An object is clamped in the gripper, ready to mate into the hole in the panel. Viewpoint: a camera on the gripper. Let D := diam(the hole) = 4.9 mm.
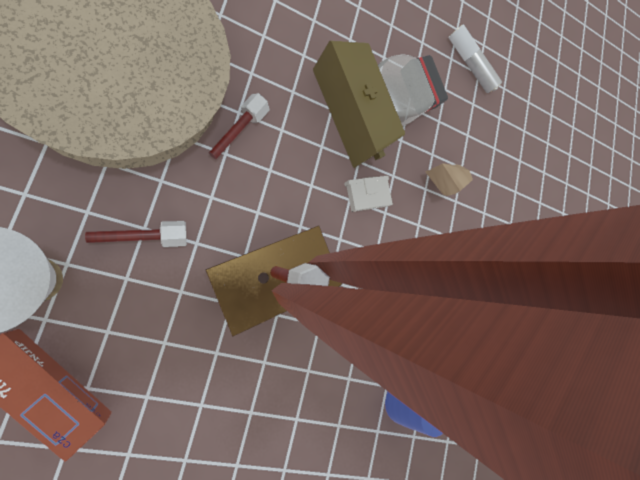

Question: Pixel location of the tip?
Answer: [276, 272]

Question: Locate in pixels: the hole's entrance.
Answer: [263, 277]

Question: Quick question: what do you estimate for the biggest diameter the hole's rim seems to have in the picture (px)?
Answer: 11 px

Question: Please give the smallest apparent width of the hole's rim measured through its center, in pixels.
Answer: 11 px

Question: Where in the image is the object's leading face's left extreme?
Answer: [270, 272]

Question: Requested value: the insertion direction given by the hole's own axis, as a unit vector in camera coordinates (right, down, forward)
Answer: [-0.35, 0.10, 0.93]

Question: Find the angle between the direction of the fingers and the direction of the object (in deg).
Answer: 12°

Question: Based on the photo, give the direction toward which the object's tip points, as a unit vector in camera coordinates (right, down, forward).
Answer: [-0.40, -0.01, 0.91]

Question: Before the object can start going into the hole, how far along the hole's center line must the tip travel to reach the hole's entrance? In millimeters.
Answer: Unclear from nearly end-on: about 17 to 34 mm. A look from the side would help.

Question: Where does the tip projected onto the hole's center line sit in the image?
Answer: [274, 277]

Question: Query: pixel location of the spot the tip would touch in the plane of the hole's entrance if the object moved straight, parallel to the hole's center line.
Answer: [265, 273]

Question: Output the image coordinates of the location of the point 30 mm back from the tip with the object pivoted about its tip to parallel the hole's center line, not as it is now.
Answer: [298, 270]

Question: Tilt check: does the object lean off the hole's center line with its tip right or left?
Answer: Left

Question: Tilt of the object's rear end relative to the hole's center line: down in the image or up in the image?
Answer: Down

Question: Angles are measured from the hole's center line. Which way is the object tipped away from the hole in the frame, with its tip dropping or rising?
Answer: rising

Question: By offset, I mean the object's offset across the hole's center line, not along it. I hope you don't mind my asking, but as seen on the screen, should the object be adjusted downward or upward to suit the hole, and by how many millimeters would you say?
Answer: Downward, 2 mm

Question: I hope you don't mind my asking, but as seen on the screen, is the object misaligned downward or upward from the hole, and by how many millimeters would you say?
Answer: Upward, 2 mm
